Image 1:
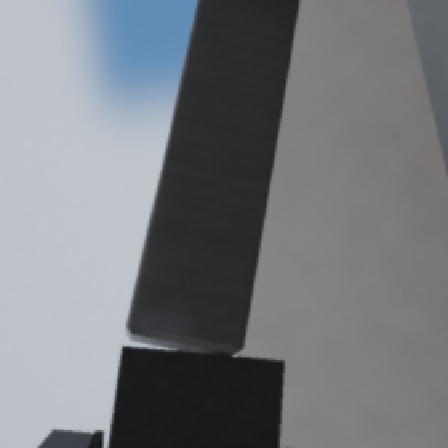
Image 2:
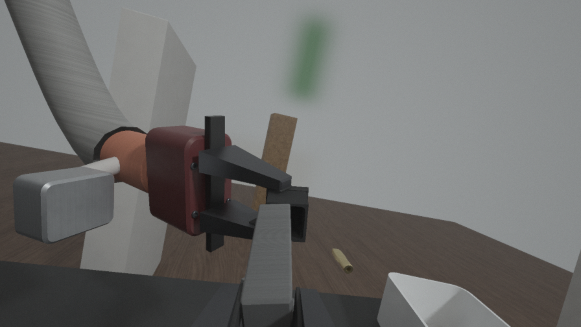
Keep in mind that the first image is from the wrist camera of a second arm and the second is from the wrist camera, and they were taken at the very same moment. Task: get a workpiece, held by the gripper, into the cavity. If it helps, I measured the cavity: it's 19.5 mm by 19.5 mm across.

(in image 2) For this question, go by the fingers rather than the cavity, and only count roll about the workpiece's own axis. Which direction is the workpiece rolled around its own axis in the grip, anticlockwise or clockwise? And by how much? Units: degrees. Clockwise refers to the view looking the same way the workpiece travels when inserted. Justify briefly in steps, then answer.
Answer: Across its tip, its midline runs from x=261, y=217 to x=288, y=216
Square in the fingers, that would run from x=261, y=215 to x=288, y=217
So it's rolled about 7° anticlockwise
So: 7° anticlockwise

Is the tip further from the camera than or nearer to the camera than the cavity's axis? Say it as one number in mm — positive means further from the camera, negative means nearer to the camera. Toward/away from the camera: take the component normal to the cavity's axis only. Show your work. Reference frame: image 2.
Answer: Image 2: tip at x=275, y=216, cavity at x=286, y=222
Image 1: tip at x=180, y=347, cavity at x=203, y=357
Let g be the gap along the axis, d the offset away from image 2's camera, and s the offset to the right in image 2
s ≈ -6.0 mm
In image 2 it looks -3.0 mm out along the axis: 0.45 g + 0.89 d + 0.04 s = -3.0
In image 1 it looks 1.1 mm out along the axis: 1.0 g - 0.05 s = 1.1
Solving: g = 0.8 mm, d = -3.5 mm
So: -3.5

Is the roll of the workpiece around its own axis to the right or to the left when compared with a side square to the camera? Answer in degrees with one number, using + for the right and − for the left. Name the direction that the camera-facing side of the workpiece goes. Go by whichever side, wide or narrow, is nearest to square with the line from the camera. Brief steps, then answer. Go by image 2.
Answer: Across its tip, its midline runs from x=261, y=217 to x=288, y=216
Square to the camera, that would run from x=261, y=215 to x=288, y=217
So it's rolled about 7° to the left
So: -7

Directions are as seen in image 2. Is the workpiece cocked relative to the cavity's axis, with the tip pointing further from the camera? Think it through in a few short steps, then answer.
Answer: If it were straight, the workpiece would be seen about 26° from end-on
It's seen about 30° from end-on
Its rear end leans 30 - 26 = 4° further from the camera, so its tip points nearer to the camera
So: no
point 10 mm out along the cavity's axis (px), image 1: x=209, y=291
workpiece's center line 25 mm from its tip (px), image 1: x=211, y=183
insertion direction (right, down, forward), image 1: [-0.09, 0.94, -0.33]
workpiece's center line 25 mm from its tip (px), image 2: x=273, y=245
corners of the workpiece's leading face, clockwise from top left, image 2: x=260, y=205, x=288, y=204, x=289, y=228, x=262, y=229
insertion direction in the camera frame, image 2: [-0.01, -0.25, 0.97]
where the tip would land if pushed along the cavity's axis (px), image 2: x=275, y=216
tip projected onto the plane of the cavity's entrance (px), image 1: x=179, y=352

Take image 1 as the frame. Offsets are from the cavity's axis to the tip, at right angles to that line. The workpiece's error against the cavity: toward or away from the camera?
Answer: Toward

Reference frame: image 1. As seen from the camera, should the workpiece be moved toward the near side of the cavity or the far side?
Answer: far

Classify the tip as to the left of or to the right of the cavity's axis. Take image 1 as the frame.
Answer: left

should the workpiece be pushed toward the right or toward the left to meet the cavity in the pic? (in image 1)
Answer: toward the right
